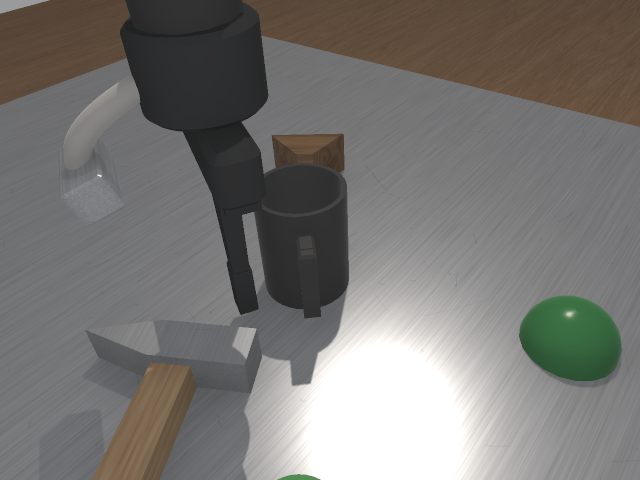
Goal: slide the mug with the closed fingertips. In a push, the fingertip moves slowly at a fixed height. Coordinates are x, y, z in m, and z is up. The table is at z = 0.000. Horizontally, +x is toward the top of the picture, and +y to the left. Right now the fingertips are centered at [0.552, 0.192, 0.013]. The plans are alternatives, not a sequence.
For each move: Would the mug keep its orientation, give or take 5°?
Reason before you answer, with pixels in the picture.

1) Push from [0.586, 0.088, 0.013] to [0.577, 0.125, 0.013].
Center of mass: [304, 247]
Path: [381, 269] to [335, 278]
Looking along the push, its line passes 0.014 m left of the center of mass.
Pushing on the left turns it clockwise.
Answer: No

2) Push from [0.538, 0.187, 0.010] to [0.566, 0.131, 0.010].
Center of mass: [304, 247]
Path: [251, 320] to [328, 291]
Looking along the push, its line passes 0.025 m right of the center of mass.
Pushing on the right turns it counterclockwise.
Answer: No
